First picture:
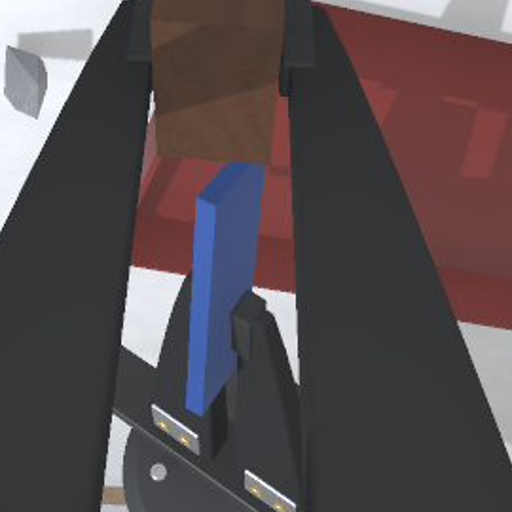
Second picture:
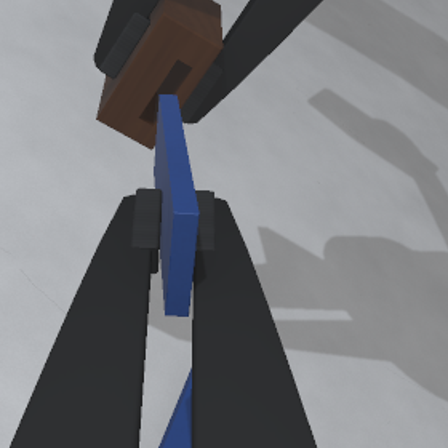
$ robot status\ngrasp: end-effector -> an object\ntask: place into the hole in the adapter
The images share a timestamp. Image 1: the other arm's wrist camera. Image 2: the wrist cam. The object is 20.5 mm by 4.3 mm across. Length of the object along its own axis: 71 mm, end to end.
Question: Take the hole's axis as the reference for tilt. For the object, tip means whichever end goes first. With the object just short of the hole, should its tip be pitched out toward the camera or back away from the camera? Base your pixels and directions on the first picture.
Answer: Out toward the camera

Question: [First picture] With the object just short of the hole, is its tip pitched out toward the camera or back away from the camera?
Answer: Back away from the camera

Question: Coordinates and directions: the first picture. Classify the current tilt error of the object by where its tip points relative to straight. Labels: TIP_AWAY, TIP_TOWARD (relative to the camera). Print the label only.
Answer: TIP_AWAY

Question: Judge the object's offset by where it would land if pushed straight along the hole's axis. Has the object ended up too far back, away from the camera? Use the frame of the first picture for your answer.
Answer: No

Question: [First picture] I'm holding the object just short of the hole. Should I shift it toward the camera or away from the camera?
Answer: I should shift it away from the camera.
